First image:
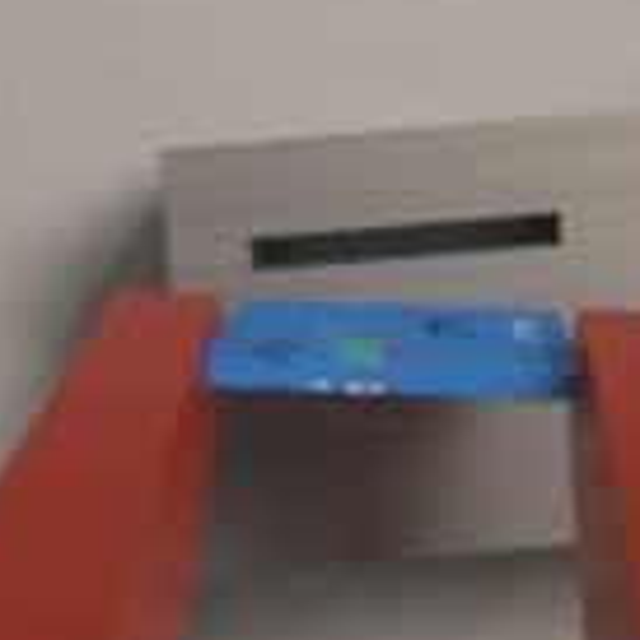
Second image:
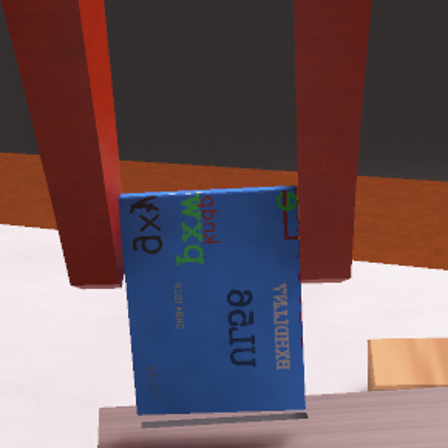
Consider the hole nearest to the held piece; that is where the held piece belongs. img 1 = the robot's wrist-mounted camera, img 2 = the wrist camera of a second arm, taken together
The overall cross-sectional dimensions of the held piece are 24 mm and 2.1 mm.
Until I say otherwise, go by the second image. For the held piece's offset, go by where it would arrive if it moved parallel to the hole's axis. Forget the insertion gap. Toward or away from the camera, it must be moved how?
Away from the camera
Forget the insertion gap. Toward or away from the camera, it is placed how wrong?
Too much toward the camera
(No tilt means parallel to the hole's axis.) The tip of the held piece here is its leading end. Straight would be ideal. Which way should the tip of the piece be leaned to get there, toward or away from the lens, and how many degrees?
Toward the lens, 3°
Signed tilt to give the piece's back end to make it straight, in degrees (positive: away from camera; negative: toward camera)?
+3°
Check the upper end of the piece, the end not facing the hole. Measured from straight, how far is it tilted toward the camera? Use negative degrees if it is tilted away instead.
3°
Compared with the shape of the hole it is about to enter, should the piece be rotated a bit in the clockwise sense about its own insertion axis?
No
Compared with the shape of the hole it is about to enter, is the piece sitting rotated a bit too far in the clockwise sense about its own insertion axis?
Yes
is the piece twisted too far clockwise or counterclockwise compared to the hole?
clockwise
